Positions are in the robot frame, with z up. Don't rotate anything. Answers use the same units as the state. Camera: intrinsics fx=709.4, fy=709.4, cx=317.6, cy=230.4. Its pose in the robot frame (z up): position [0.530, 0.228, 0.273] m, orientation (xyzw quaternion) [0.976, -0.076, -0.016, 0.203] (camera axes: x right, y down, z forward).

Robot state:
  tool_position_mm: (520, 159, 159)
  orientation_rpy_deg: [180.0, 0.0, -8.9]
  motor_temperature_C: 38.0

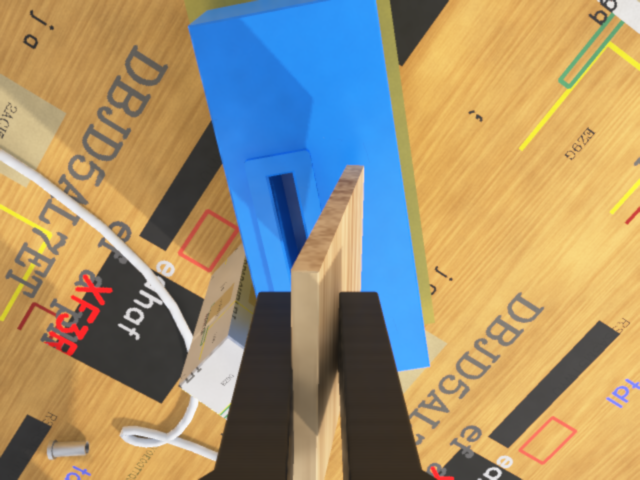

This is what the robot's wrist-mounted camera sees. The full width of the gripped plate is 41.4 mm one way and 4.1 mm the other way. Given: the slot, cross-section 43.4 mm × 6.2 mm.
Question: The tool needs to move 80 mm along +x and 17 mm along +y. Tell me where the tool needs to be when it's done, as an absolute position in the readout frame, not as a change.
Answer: (600, 176, 159)
